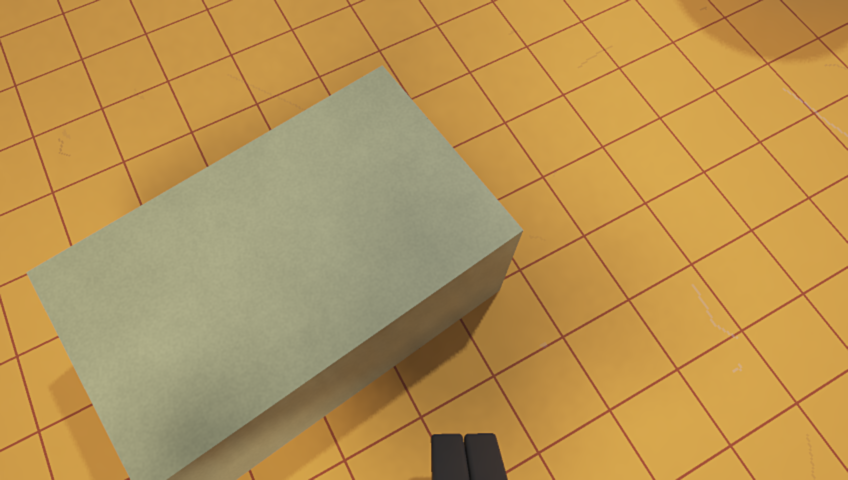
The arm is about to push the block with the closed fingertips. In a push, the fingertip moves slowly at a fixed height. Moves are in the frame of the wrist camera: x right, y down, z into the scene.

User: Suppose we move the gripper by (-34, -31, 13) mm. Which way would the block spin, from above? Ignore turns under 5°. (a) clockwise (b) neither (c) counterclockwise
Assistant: b

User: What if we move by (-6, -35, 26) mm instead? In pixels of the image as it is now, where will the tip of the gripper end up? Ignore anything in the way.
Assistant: (438, 300)

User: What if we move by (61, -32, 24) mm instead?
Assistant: (667, 308)
